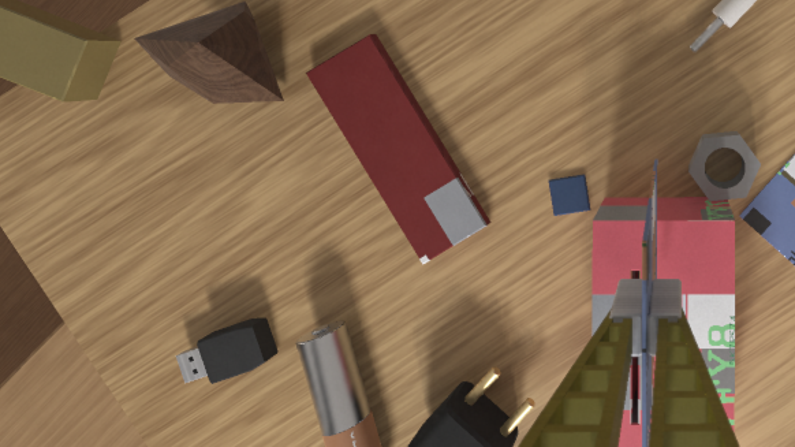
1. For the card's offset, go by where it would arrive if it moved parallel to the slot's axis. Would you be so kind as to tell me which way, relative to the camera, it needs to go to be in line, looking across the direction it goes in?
Away from the camera

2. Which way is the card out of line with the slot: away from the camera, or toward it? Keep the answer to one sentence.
It is out of line toward the camera.

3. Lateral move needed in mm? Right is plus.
-1.9 mm

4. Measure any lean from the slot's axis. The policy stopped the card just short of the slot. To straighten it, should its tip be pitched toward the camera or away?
Its tip should be pitched away from the camera.

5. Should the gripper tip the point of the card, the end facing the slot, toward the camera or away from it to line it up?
Away from it
